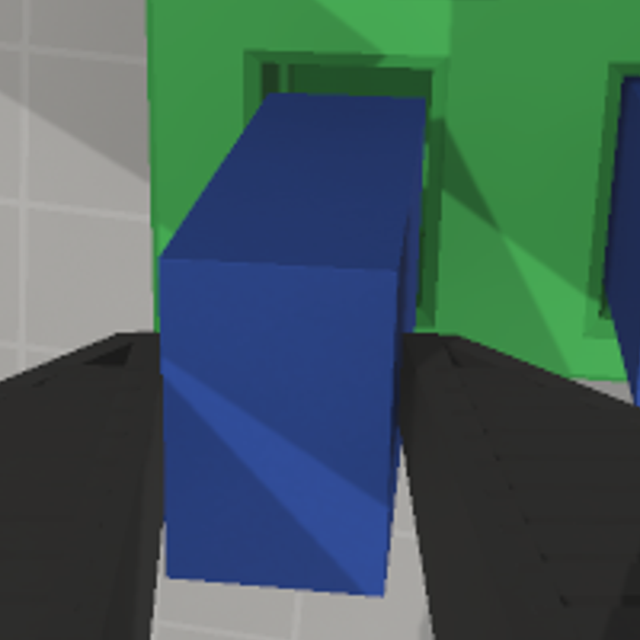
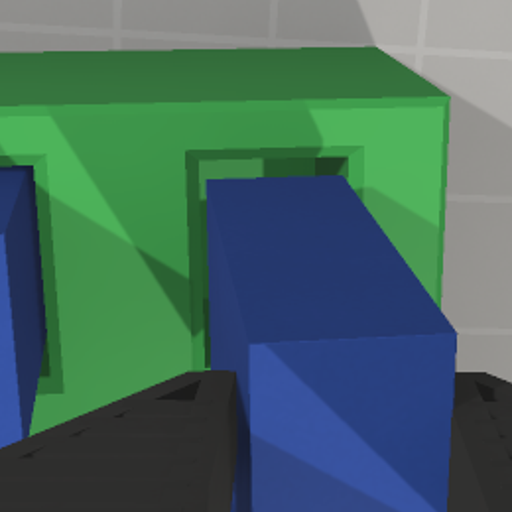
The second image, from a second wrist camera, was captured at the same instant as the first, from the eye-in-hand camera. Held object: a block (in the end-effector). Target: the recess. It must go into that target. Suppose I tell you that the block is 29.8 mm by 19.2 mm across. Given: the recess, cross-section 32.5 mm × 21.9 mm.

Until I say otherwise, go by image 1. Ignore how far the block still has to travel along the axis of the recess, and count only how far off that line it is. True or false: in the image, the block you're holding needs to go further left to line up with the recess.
True
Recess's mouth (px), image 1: (341, 192)
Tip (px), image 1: (343, 211)
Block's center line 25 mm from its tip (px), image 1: (322, 279)
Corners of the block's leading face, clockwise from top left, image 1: (269, 91), (426, 97), (415, 325), (267, 316)
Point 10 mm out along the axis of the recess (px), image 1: (333, 215)
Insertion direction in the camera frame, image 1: [0.15, -0.34, 0.93]
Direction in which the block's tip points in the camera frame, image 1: [0.15, -0.34, 0.93]
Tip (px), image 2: (275, 278)
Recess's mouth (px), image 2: (276, 268)
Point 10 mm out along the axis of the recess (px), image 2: (285, 290)
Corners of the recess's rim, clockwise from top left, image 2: (199, 163), (350, 159), (347, 365), (205, 373)
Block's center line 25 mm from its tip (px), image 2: (299, 342)
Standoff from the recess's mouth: 6.1 mm
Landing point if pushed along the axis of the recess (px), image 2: (270, 265)
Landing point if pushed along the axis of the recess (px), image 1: (348, 197)
